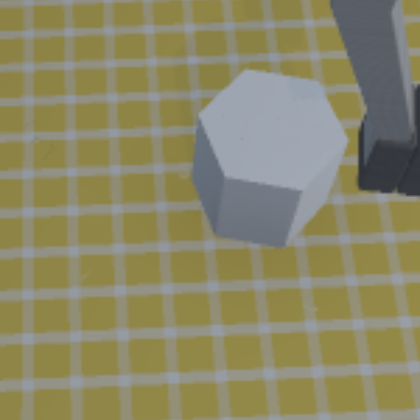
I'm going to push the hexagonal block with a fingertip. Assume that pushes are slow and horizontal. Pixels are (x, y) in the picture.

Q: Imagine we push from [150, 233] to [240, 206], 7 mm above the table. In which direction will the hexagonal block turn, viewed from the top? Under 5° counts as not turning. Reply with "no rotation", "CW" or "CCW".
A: CCW

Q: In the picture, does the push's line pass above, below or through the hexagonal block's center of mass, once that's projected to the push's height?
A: Below it
